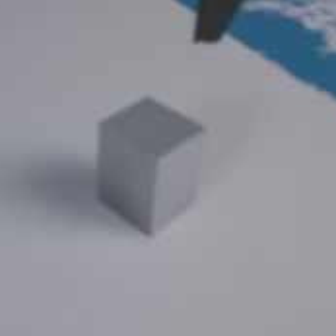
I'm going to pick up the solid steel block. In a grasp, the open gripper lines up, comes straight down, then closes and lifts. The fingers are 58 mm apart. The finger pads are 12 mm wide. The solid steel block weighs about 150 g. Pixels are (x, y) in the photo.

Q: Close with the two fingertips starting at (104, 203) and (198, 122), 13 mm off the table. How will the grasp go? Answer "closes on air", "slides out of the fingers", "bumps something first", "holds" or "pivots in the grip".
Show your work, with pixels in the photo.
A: Way in: clear.
The fingers overlap it by 20 mm from their tips.
Width at the pads: 23 mm
Once gripped, the pads press on it head-on.
Weight: about 150 g
Center of mass: (148, 166), 2 mm horizontally from the middle of where it's gripped
The pads can hold that.
Answer: holds
